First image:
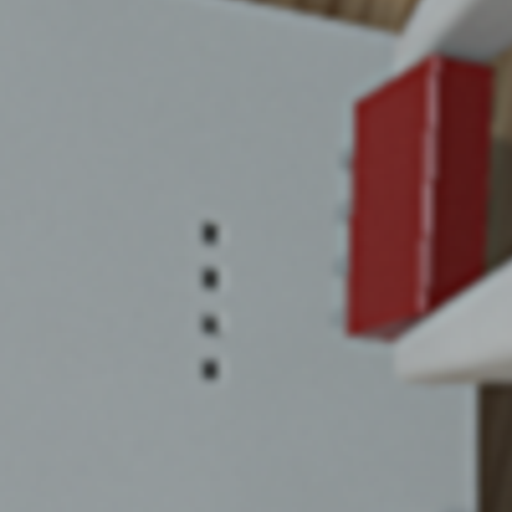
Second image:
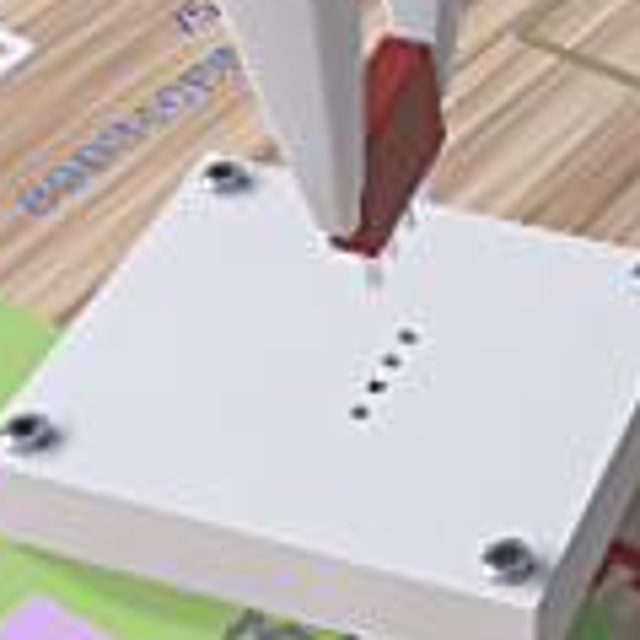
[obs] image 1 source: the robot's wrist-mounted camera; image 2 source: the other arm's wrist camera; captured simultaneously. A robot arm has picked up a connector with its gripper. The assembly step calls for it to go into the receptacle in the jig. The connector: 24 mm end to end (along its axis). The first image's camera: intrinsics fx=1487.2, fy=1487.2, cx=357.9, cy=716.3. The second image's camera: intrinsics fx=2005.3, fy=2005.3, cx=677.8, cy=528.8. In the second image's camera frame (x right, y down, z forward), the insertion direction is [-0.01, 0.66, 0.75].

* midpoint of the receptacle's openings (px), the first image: [213, 301]
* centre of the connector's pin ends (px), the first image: [341, 241]
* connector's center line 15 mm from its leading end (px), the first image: [411, 210]
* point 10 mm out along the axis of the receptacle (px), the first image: [246, 277]
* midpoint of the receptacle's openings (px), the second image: [385, 372]
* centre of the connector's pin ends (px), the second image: [400, 241]
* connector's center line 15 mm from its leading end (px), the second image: [382, 152]
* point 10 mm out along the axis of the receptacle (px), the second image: [377, 317]
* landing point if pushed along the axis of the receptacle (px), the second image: [418, 378]
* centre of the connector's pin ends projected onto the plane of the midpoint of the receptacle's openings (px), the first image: [251, 302]
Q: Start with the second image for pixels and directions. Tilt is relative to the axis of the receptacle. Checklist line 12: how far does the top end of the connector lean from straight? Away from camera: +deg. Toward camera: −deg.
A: -5.0°
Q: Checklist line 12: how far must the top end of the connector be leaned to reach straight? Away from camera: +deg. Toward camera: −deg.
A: 5.0°
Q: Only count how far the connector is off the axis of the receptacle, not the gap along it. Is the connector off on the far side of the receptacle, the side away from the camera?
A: No
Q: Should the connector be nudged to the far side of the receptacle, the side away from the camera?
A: Yes
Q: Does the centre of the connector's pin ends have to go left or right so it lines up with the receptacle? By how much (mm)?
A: 4.2 mm left
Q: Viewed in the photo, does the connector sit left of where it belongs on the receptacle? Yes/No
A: No
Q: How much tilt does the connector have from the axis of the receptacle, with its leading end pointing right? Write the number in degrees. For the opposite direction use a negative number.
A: 3.1
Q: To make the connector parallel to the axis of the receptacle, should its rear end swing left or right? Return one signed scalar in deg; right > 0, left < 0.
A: 3.1
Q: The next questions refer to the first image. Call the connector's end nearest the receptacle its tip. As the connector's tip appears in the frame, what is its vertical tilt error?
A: Tip tilted up
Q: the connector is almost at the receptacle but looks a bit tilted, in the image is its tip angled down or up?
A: its tip is angled up.
